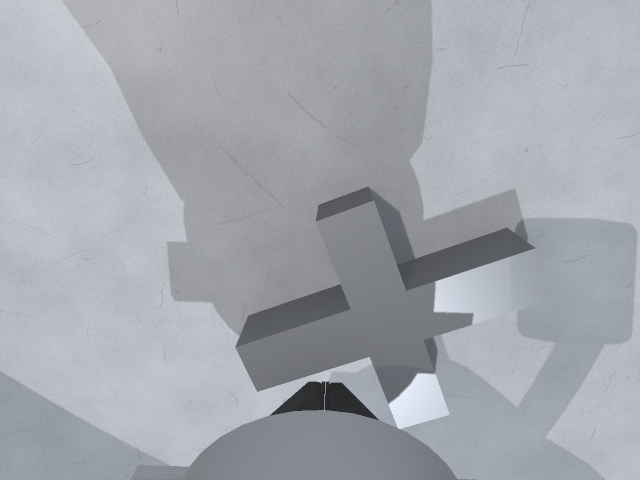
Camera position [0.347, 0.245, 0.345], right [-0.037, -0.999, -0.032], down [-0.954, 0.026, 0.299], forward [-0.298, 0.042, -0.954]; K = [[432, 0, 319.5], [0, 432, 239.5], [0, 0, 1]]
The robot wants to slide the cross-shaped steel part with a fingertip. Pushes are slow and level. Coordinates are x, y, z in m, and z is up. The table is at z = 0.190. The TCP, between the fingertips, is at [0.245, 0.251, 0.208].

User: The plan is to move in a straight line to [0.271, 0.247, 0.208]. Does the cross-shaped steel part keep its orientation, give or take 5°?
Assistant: No.

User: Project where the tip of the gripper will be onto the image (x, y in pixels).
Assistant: [333, 328]

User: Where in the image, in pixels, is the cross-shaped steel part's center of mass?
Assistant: [383, 308]
